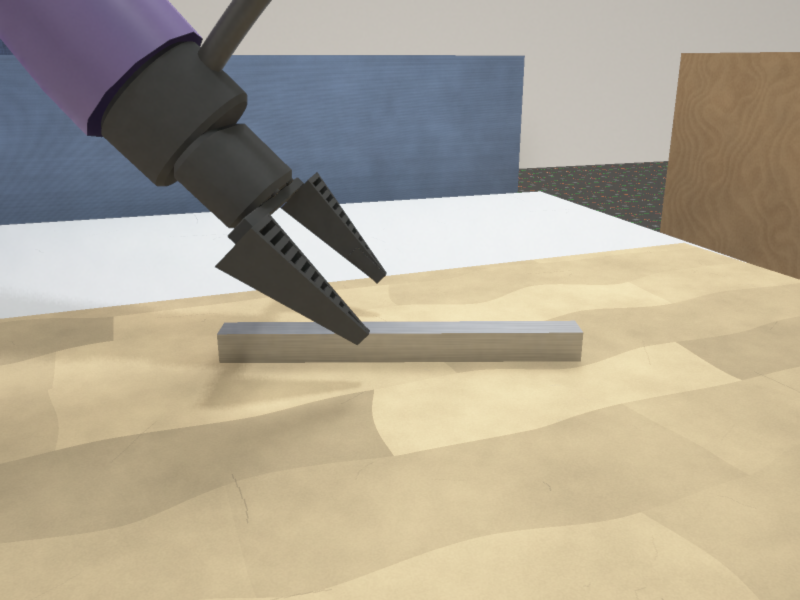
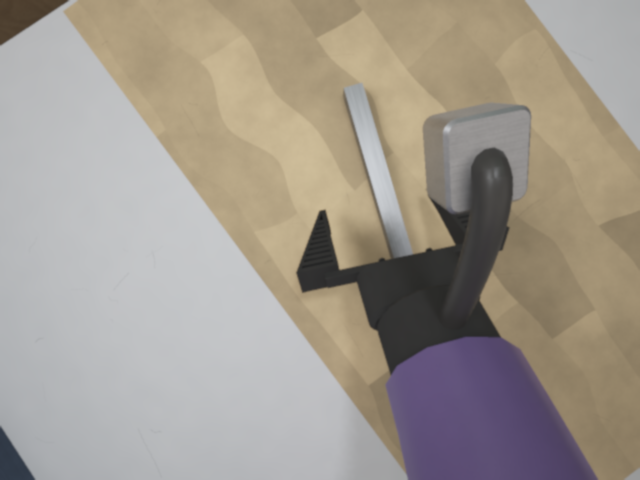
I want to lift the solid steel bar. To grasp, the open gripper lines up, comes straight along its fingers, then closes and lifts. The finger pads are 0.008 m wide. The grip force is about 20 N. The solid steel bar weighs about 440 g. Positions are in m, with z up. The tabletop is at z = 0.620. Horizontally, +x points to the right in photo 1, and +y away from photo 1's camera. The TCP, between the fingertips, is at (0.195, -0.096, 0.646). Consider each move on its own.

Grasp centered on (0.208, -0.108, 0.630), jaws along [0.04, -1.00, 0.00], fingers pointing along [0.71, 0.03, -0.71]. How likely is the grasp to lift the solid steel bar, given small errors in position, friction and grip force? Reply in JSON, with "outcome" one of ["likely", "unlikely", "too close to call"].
{"outcome": "likely"}

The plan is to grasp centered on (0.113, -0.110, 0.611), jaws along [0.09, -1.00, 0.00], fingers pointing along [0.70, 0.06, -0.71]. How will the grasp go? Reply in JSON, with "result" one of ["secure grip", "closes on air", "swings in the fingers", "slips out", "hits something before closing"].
{"result": "hits something before closing"}

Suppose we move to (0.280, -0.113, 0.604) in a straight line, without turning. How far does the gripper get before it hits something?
About 0.054 m
